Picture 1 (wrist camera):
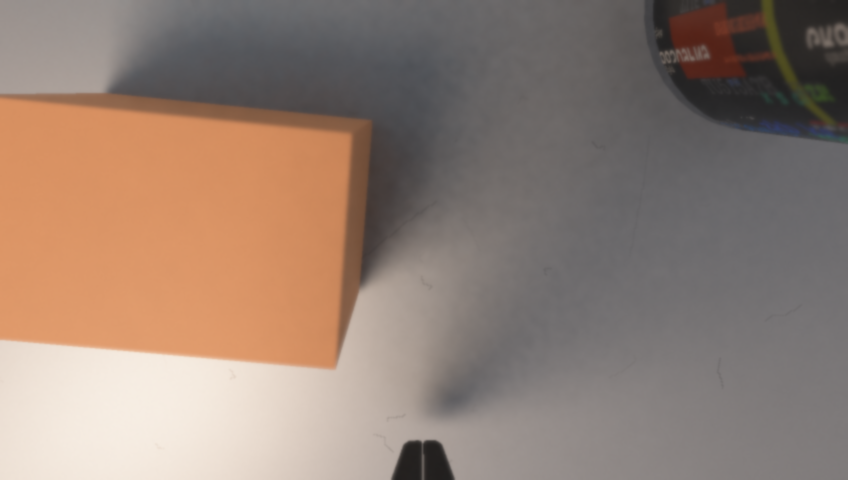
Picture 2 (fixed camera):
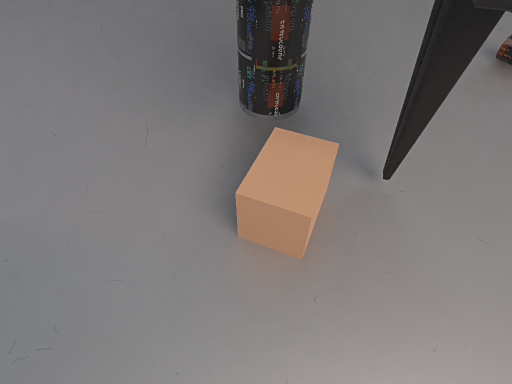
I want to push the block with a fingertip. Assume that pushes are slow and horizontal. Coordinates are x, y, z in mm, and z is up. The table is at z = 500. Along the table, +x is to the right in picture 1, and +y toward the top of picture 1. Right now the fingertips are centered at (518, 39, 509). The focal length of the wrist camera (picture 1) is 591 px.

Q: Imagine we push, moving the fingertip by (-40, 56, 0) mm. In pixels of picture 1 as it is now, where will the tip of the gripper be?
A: (231, 209)

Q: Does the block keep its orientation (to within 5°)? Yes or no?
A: No
